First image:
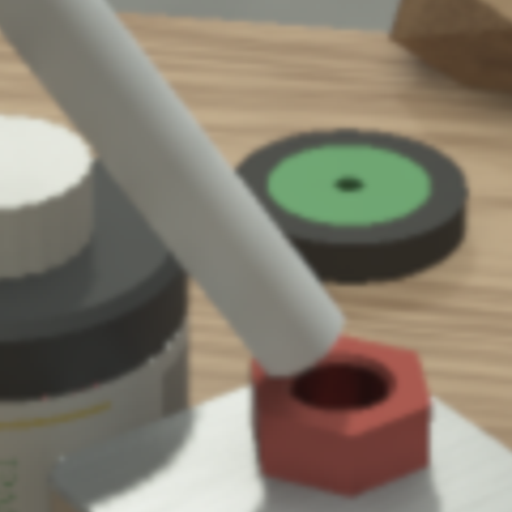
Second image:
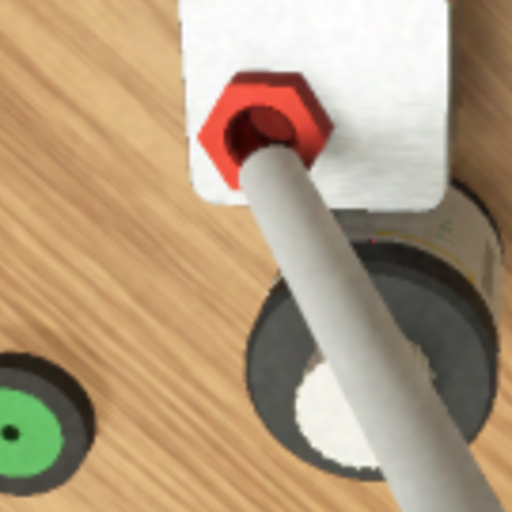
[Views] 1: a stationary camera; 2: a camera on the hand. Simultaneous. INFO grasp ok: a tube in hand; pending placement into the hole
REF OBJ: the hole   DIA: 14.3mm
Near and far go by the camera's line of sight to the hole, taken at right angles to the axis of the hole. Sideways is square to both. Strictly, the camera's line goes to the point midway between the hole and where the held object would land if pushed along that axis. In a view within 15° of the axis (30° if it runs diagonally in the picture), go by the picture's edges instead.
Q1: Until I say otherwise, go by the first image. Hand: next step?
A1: Tilt the tube's tail end 32° right and 7° farther from the camera, pivoting on its tip. Shift the tube 5.7 mm right and 2.4 mm closer to the camera. Then push it straight in.

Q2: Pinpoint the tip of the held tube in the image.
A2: (301, 340)

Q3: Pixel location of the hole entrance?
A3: (340, 382)

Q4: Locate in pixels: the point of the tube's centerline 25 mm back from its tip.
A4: (209, 220)

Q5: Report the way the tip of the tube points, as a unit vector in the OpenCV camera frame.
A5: [0.54, 0.69, 0.47]

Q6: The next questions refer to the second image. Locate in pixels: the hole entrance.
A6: (261, 140)

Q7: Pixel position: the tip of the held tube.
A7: (270, 173)

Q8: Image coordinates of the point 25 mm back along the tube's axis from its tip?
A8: (308, 244)

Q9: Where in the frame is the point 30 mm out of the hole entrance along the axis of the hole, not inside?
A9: (226, 195)

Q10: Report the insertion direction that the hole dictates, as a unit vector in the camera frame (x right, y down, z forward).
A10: [0.03, -0.34, 0.94]

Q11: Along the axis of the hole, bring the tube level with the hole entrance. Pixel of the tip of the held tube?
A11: (275, 163)

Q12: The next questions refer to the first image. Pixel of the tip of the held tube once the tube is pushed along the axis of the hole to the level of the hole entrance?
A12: (301, 372)
